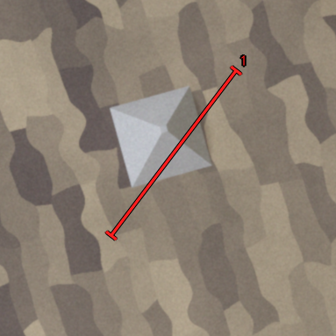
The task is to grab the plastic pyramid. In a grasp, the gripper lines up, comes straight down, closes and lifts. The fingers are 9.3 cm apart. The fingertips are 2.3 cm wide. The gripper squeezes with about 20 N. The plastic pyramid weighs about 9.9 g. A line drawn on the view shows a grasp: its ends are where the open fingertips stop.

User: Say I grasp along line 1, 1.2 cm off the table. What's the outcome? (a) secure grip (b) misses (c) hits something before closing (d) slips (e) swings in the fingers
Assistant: d
